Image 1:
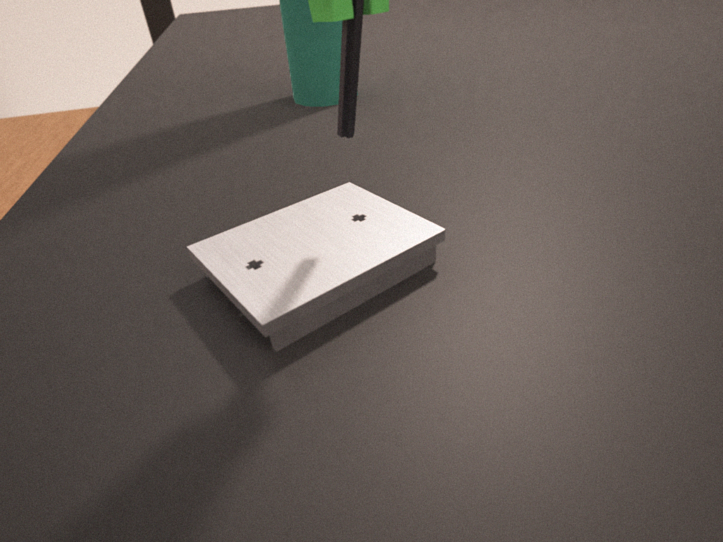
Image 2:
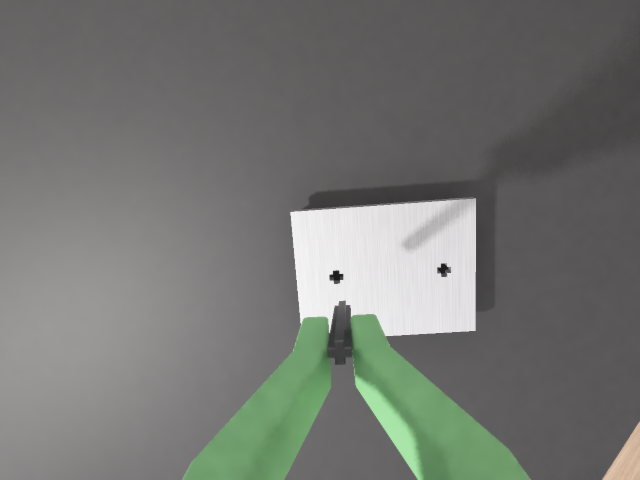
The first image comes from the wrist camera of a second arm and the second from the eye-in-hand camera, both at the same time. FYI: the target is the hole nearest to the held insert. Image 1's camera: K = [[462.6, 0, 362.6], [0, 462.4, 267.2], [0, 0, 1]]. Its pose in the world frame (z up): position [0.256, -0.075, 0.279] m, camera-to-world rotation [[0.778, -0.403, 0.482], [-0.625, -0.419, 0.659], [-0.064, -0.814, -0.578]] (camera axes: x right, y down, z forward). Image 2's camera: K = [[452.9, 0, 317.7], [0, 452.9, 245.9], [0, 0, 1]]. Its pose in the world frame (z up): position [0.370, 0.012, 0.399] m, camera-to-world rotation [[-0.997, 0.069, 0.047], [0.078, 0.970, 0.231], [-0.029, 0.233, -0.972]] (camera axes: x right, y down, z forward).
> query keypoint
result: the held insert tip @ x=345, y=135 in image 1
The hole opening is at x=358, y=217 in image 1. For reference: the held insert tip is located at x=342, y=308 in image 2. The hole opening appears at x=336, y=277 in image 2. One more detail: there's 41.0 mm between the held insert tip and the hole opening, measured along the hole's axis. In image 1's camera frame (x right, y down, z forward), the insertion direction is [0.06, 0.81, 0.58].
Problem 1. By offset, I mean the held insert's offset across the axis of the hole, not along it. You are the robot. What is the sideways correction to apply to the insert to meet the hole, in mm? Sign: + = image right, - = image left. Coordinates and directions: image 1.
+3 mm
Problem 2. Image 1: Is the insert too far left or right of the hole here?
left
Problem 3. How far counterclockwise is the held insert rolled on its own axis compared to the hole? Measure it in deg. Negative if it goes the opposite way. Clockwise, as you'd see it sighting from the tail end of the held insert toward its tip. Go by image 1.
-1
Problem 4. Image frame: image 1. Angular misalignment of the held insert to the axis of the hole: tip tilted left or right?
left
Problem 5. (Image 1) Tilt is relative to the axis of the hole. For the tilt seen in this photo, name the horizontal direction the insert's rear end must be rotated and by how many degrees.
Left, 8°
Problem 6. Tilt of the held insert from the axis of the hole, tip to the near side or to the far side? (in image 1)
far side
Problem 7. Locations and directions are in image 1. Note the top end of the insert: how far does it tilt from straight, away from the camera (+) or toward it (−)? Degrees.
-9°
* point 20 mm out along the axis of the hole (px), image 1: x=355, y=179
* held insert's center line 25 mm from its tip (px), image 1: x=349, y=77
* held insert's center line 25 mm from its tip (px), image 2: x=342, y=319
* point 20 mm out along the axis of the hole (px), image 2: x=336, y=289
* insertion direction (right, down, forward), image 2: [0.03, -0.23, 0.97]
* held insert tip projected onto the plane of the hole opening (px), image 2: x=340, y=280
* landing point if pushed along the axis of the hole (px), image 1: x=353, y=218
